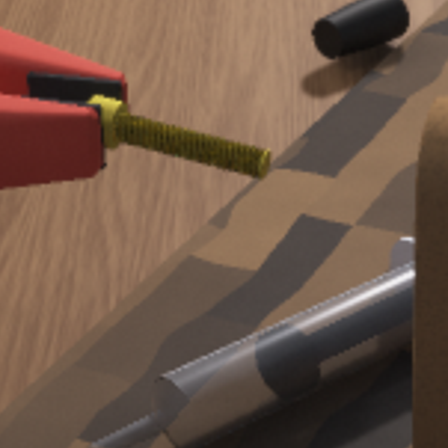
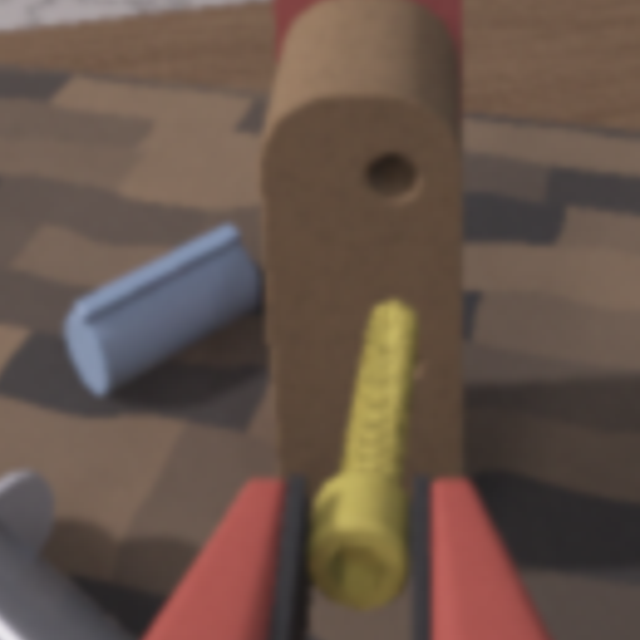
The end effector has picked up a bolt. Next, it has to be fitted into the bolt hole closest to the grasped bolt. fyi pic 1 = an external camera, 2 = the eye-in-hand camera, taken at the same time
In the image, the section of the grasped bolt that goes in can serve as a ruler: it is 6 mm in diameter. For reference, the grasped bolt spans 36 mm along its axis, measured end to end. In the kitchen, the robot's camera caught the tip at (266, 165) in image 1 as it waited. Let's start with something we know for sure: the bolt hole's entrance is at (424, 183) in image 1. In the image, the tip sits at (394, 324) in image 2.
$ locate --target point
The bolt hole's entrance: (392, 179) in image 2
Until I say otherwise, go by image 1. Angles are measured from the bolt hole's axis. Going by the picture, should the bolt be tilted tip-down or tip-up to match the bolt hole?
tip-up
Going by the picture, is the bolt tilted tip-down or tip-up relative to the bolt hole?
tip-down
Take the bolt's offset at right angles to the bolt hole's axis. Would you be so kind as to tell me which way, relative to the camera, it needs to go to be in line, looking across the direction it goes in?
Away from the camera
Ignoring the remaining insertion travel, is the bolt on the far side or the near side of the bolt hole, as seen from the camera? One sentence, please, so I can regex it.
It is on the near side.
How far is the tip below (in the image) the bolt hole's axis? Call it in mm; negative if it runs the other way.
-0.5
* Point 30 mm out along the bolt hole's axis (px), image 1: (268, 167)
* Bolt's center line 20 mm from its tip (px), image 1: (166, 138)
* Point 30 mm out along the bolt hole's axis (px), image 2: (385, 332)
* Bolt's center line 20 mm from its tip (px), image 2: (376, 443)
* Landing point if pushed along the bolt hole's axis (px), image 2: (399, 172)
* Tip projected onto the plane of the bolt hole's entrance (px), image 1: (423, 181)
